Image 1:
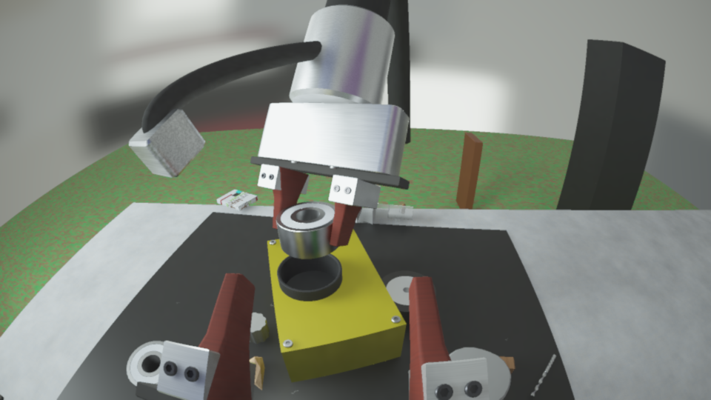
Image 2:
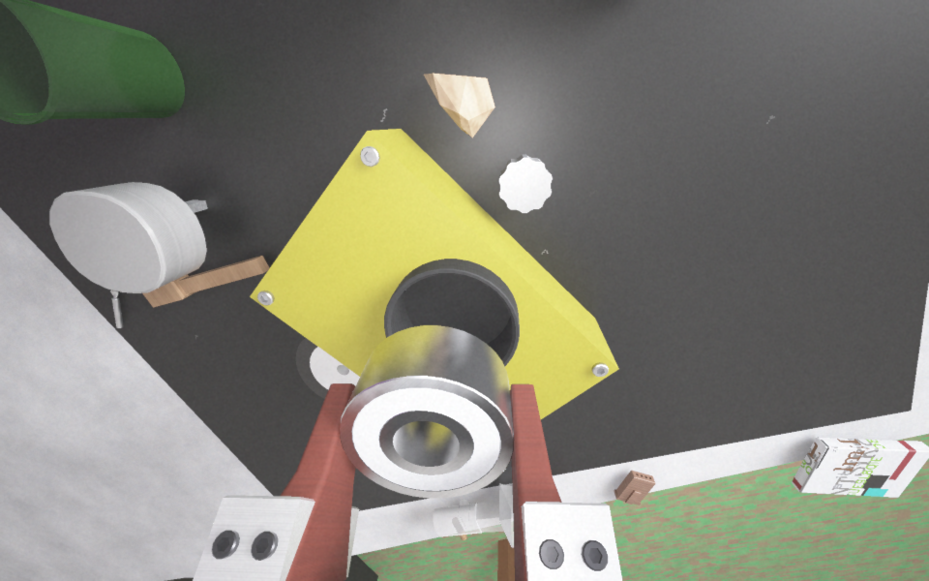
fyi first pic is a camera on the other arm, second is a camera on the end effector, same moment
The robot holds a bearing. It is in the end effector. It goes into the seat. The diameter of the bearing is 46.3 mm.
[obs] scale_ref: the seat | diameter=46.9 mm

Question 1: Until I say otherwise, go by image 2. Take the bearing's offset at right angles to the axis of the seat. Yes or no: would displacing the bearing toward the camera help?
Yes

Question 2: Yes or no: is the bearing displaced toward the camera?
No

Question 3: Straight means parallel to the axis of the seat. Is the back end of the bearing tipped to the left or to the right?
right

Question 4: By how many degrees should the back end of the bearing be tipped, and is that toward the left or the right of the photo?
3°, toward the left.

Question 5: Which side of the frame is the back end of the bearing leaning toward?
Right
